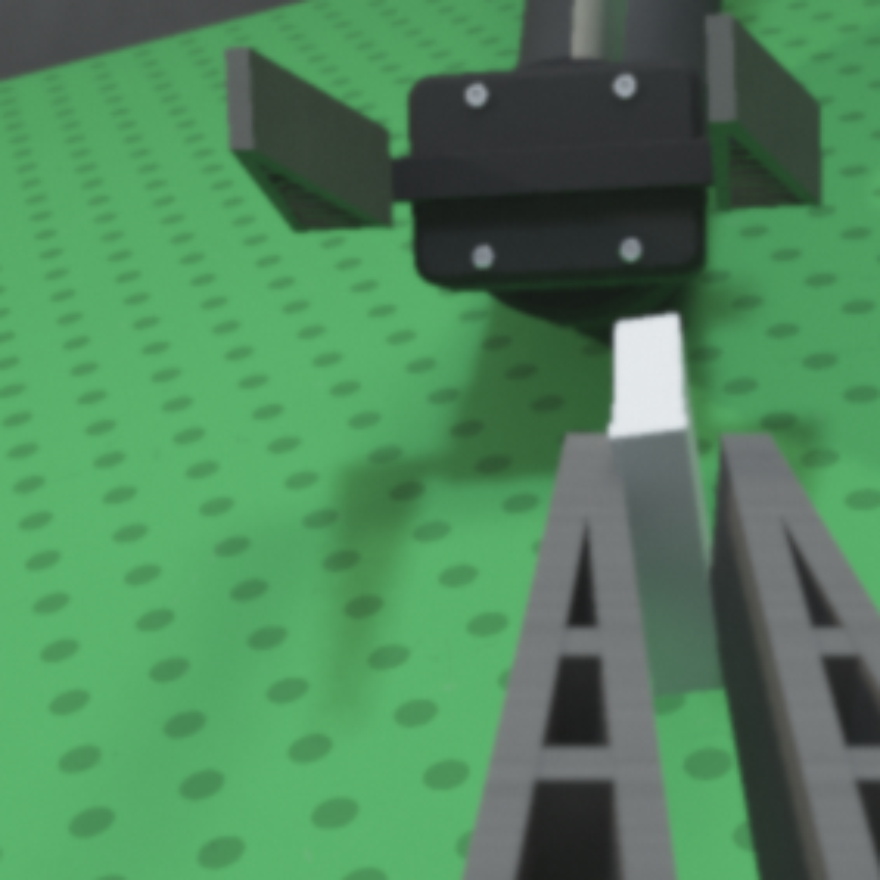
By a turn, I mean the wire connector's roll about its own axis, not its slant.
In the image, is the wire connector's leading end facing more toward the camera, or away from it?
away
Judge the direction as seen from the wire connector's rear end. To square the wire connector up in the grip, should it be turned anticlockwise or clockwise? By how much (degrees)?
clockwise, 10.7°
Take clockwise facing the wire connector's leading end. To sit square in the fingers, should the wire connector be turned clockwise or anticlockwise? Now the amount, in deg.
anticlockwise, 10.7°
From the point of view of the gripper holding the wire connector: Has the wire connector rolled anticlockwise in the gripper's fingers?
yes
